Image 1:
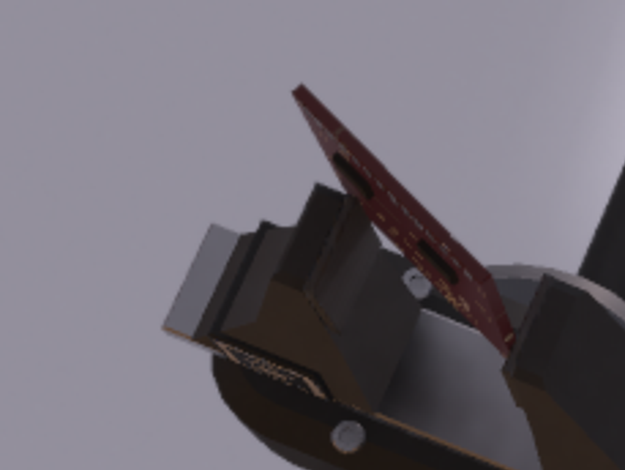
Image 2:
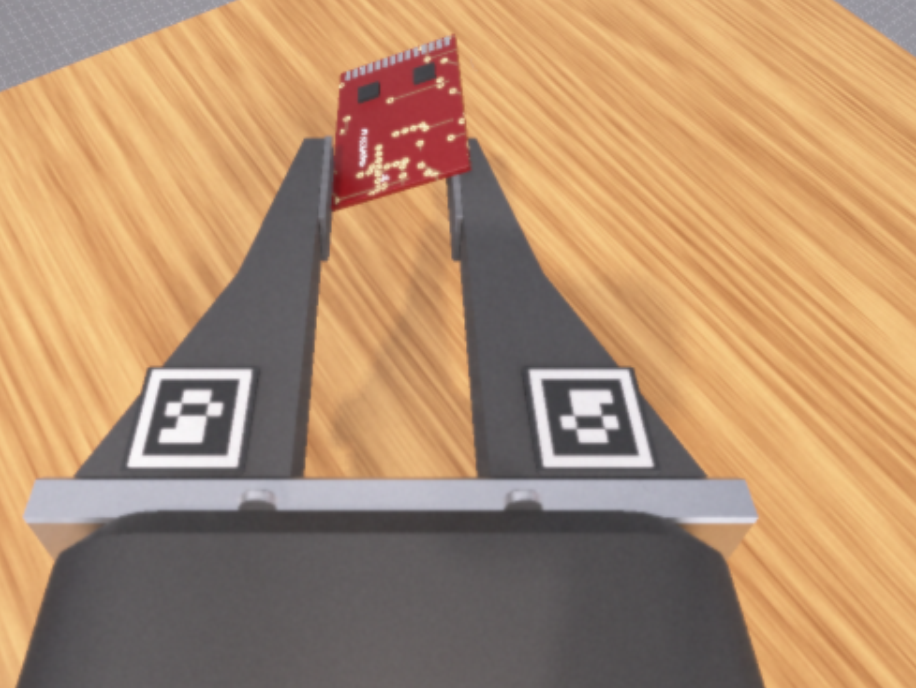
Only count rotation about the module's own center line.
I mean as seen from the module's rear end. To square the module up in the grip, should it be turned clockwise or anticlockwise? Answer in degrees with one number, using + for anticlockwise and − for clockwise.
-23
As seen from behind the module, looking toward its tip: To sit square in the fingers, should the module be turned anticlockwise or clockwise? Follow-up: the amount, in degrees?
23 degrees clockwise
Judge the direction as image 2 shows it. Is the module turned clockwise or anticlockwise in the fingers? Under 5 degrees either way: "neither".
Anticlockwise
